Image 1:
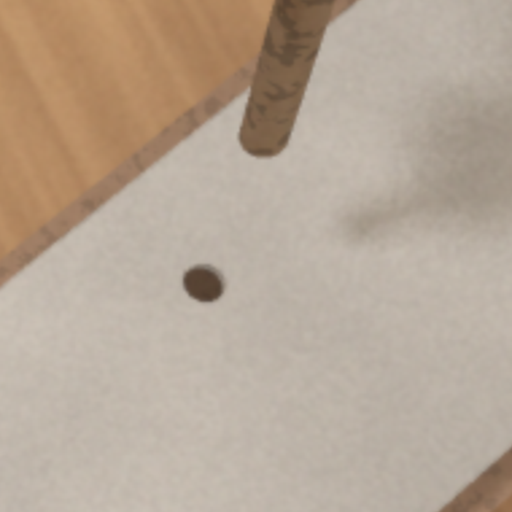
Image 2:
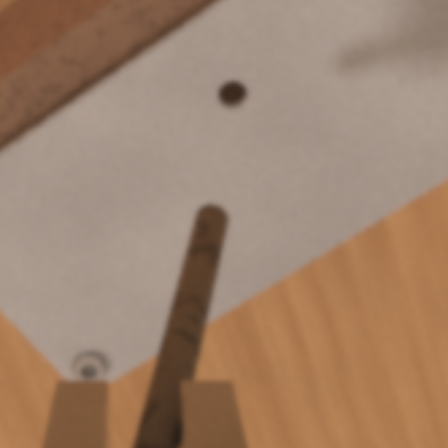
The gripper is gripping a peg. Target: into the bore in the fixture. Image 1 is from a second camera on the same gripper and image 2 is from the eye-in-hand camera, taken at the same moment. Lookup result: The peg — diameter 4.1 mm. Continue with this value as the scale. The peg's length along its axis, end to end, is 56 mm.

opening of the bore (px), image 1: (205, 281)
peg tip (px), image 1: (263, 136)
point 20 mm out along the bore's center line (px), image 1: (265, 206)
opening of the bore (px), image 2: (232, 95)
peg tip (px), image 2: (212, 218)
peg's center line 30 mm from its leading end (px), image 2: (174, 372)
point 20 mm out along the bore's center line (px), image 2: (244, 156)
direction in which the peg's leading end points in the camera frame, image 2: [0.21, -0.37, 0.90]
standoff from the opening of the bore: 36.0 mm
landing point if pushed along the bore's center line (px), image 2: (197, 96)
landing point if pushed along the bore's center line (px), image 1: (154, 286)
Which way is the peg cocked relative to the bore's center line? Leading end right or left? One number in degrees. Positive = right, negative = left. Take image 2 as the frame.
+11
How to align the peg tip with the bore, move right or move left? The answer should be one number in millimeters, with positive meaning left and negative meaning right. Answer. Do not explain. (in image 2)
-5.4
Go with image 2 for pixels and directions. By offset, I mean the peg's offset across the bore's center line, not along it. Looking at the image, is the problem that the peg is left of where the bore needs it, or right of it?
It's left of it.
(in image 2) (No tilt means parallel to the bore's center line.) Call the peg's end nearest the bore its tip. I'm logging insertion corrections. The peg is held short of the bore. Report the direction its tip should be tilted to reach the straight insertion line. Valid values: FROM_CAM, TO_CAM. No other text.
TO_CAM
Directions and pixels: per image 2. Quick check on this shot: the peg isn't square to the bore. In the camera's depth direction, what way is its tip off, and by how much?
Away from the camera, 2°
